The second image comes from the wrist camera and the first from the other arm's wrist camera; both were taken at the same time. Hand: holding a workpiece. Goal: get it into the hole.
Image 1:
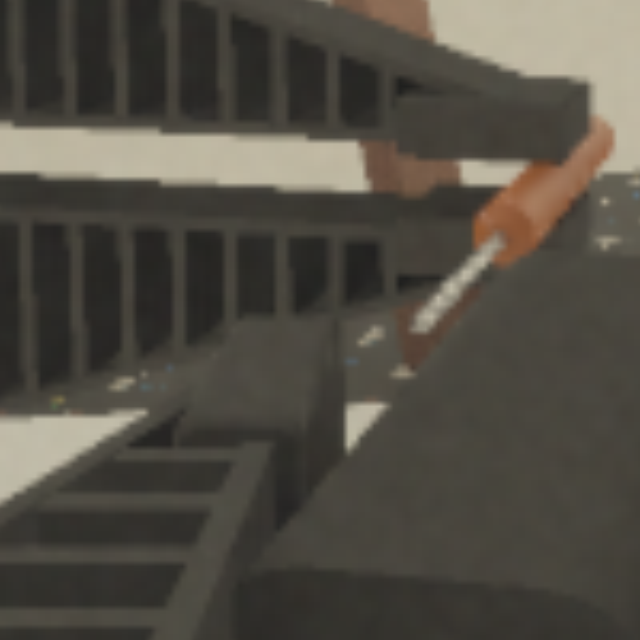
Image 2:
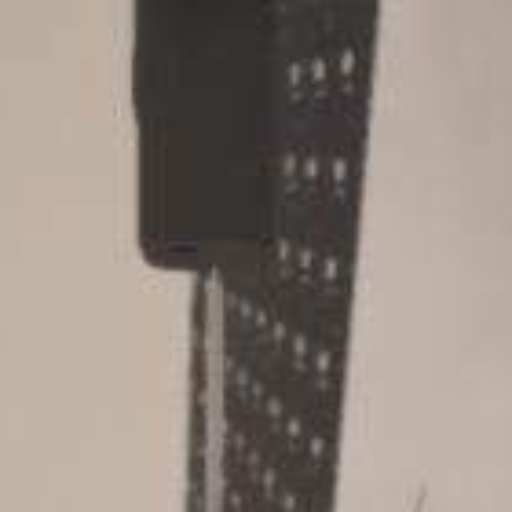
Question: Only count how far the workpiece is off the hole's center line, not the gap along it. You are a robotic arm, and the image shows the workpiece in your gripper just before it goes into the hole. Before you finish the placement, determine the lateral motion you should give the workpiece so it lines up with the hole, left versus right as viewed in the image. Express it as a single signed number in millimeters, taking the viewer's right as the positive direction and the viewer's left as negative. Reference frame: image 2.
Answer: -4 mm

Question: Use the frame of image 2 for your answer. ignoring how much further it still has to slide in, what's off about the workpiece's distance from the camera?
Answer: it's too close

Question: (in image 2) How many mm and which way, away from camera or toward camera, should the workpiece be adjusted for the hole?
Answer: 16 mm away from the camera.
